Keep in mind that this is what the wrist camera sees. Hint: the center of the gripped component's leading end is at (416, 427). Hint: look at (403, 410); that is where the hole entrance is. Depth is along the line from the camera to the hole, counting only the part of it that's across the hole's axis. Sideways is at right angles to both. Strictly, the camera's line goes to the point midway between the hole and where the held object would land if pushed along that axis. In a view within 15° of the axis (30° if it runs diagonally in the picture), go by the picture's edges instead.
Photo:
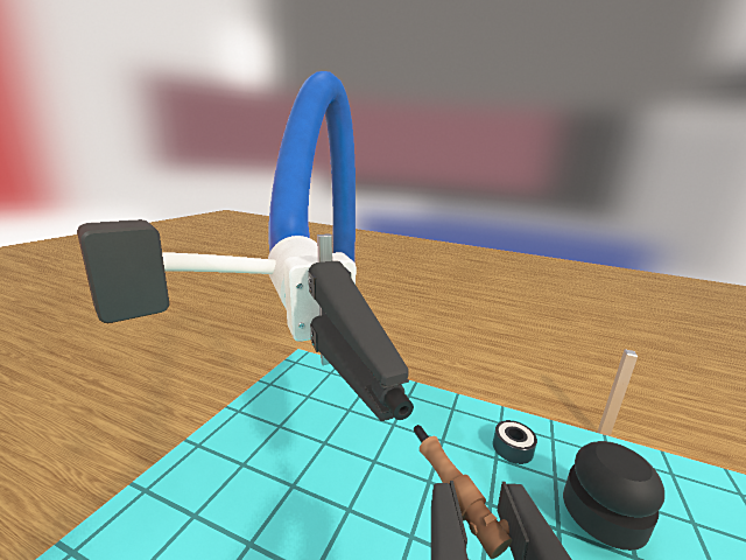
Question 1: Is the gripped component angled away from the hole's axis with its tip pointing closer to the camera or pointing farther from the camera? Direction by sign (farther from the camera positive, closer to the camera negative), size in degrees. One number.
-8
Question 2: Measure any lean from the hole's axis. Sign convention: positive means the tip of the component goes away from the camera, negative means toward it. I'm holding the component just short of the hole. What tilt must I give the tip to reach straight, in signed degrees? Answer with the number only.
8
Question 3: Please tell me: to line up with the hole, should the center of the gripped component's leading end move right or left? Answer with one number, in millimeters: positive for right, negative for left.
0
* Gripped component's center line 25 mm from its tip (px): (448, 473)
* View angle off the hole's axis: 49 degrees
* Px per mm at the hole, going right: 2.1
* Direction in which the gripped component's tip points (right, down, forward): [-0.46, -0.45, 0.76]
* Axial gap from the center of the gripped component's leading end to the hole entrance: 11 mm
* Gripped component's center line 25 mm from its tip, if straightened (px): (446, 468)
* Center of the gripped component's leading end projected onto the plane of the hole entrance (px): (405, 412)
